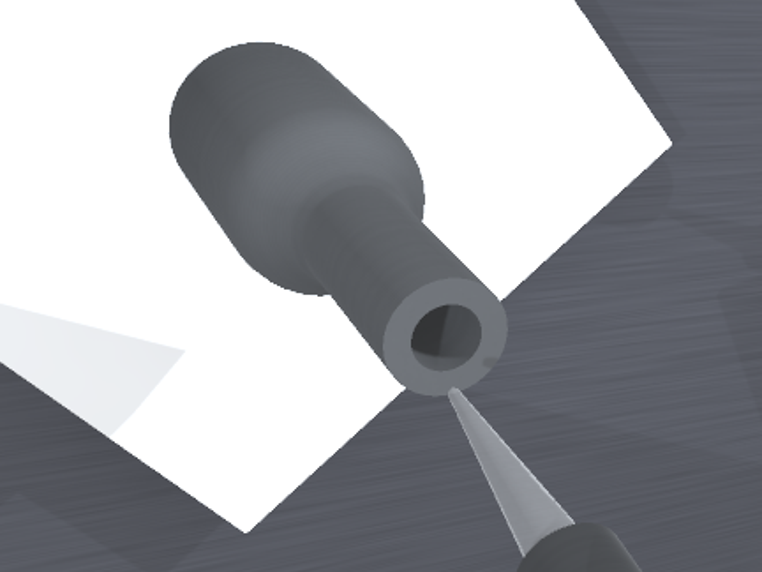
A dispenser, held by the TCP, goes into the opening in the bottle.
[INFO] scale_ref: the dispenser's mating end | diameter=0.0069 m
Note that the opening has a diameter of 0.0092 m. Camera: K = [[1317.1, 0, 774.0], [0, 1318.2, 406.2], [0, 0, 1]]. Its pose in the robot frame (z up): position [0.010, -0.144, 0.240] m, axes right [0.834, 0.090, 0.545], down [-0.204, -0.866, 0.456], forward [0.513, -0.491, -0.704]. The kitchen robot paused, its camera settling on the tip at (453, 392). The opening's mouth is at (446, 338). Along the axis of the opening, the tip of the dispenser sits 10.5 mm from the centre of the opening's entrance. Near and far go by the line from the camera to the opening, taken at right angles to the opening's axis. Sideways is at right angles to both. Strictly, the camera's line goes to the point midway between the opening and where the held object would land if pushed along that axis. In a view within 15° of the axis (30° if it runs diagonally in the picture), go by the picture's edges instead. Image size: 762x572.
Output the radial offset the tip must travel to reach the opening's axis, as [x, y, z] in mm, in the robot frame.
[3.3, 1.6, 0.0]
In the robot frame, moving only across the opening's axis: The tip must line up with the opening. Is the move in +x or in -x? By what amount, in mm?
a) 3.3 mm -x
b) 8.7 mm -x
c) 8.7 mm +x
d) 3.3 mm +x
d
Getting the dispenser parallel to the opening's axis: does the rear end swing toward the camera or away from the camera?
toward
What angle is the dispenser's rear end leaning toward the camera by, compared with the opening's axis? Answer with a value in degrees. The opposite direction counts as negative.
-3
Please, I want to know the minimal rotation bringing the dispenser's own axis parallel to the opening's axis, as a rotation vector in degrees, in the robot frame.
[-5, 2, 0]
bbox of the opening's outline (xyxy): [411, 304, 481, 371]
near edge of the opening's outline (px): (426, 313)
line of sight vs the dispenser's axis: 39°
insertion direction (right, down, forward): [-0.55, -0.46, 0.70]
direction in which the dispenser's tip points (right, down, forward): [-0.51, -0.54, 0.67]
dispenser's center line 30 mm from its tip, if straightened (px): (562, 524)
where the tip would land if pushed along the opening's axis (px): (421, 354)
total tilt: 5°
